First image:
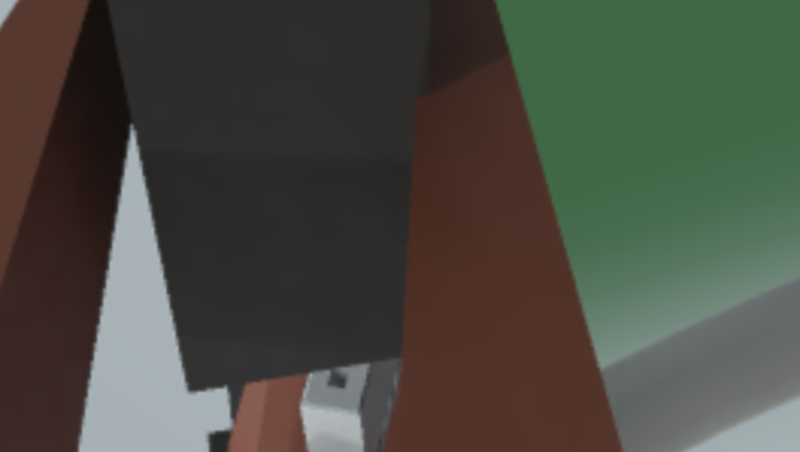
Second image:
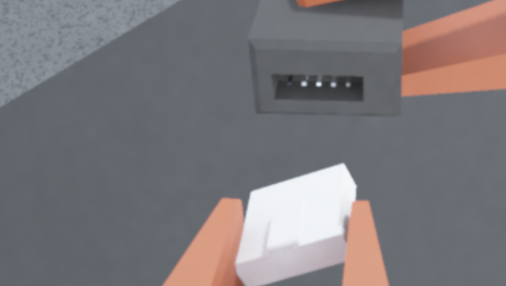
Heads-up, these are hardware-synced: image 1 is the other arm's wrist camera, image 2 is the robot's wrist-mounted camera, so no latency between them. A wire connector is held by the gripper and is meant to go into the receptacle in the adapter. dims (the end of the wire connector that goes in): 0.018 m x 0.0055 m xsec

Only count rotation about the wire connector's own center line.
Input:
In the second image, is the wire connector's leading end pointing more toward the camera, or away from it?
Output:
Away
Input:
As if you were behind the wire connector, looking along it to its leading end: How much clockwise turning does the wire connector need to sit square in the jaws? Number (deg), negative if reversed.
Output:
22
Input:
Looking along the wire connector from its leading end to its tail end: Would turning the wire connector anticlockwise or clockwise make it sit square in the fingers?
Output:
Anticlockwise
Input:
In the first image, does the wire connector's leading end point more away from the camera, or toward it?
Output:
Toward
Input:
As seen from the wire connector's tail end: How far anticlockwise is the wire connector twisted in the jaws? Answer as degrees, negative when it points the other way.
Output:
22
